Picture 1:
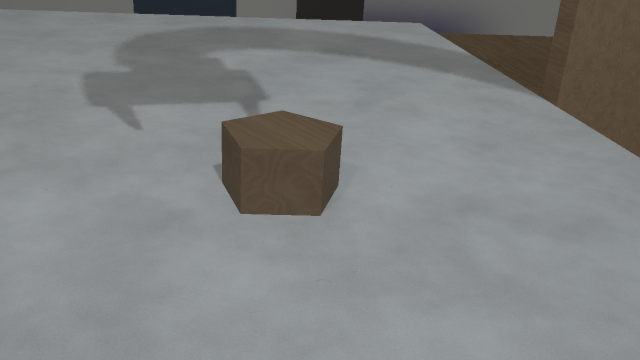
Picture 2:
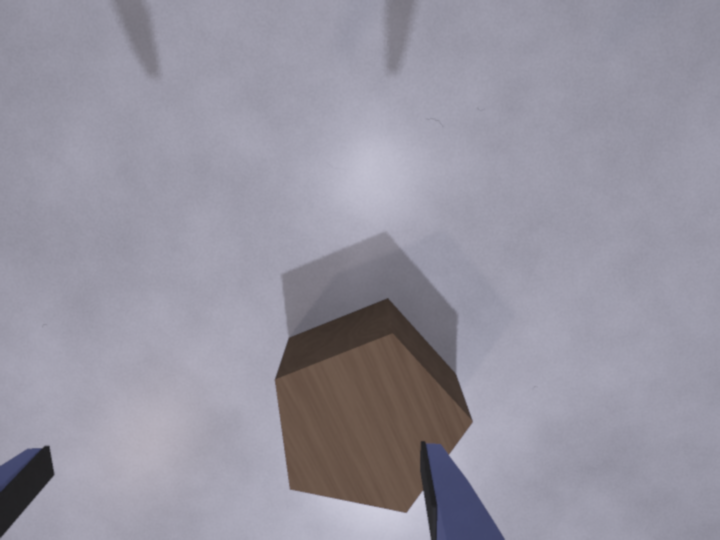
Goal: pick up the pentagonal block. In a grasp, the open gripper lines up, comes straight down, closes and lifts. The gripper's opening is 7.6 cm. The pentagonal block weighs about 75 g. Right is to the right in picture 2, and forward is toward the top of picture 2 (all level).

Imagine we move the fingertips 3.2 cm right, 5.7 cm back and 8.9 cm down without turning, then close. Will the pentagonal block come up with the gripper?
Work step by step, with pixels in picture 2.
Open fingertips: (279, 456) and (479, 454)
Their height above the table: 2.5 cm
Way in: clear.
The fingers overlap it by 1.3 cm from their tips.
Width at the pads: 5.3 cm
Once gripped, the pads press on it about 20° from head-on.
Weight: about 75 g
Center of mass: (366, 403), 1.9 cm horizontally from the middle of where it's gripped
The pads can hold that.
Answer: Yes.

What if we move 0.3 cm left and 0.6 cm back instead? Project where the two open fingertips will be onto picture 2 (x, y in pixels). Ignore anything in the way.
(40, 483) and (403, 479)
